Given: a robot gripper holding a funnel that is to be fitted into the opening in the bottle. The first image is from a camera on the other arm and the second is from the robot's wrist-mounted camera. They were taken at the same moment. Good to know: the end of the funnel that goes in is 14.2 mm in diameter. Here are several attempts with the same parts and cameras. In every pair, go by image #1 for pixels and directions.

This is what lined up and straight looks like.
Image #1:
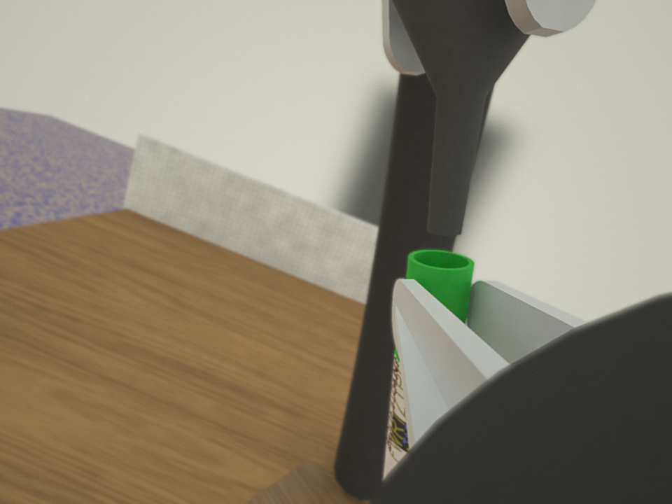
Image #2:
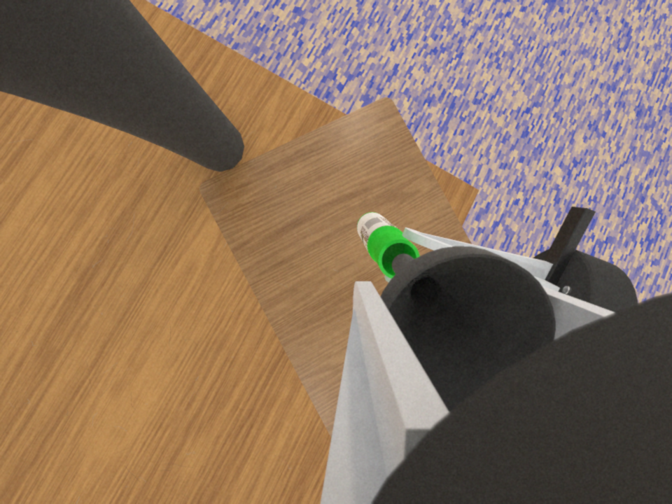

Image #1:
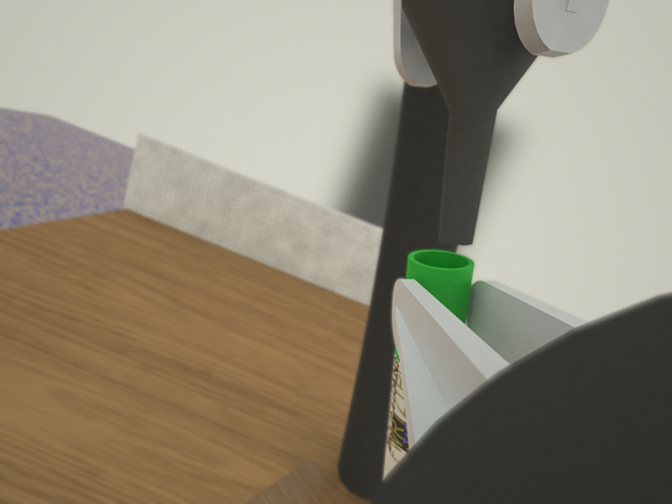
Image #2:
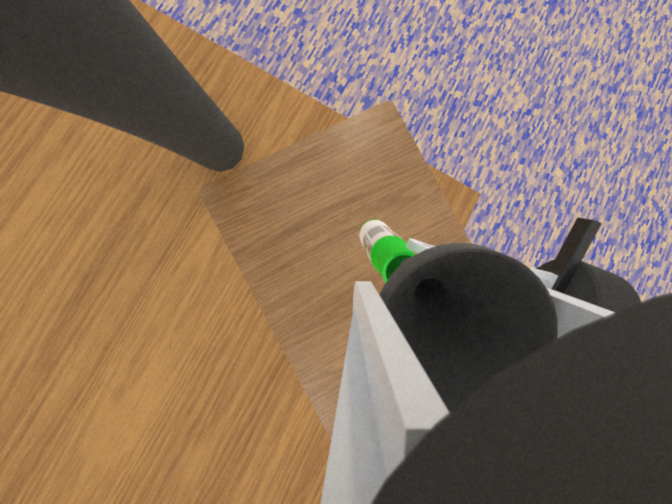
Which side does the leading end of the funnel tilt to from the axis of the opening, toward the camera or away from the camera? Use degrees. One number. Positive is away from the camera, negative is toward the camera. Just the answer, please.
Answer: -4
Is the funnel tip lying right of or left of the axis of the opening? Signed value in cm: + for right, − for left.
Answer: 0.41
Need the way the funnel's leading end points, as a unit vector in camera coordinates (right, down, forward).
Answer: [-0.05, 0.97, 0.24]
